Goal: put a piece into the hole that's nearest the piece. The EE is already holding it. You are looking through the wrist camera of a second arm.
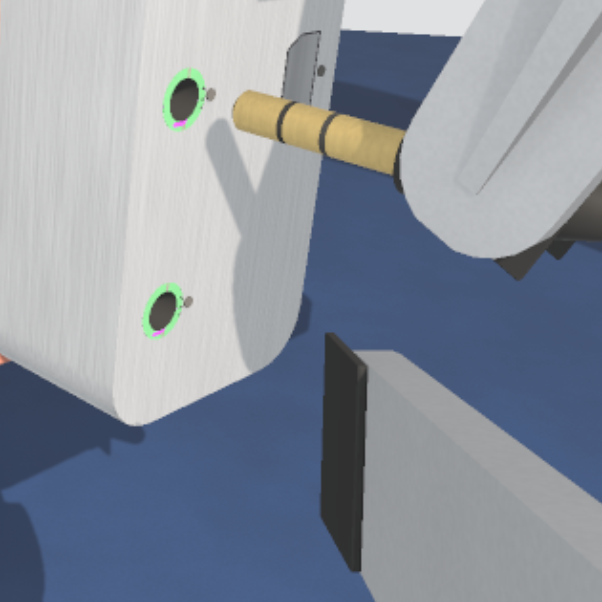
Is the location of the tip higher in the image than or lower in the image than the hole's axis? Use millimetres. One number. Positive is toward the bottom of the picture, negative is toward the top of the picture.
-1.1
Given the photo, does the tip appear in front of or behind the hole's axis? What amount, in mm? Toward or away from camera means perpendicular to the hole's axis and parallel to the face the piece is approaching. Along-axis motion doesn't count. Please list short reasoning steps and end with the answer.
Tip at x=241, y=109, hole at x=184, y=99
Gap along the axis ≈ 7.7 mm
Pushed straight in, it lands at x=202, y=97
Its miss has a component of 17.0 px away from the viewer
Scale that way ≈ 3.85 px/mm
Offset = 17.0 / 3.85 = 4.4 mm
So: behind, 4.4 mm
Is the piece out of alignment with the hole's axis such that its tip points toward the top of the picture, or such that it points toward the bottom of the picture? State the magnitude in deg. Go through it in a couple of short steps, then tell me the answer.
Tip at x=241, y=109
50 mm back along its center line: x=555, y=196
If it were straight, that would be at x=555, y=201
The difference has a component of 4.2 px toward the top of the picture
At about 8.01 px/mm, that's 4.2 / 8.01 = 0.5 mm
Its rear end leans asin(0.5 / 50) = 1° that way, so its tip points toward the bottom of the picture
So: down, 1°
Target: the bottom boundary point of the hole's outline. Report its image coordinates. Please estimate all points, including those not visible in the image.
x=177, y=121
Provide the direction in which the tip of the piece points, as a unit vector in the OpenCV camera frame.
[-0.70, -0.29, 0.66]
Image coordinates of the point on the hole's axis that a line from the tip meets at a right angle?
x=222, y=111
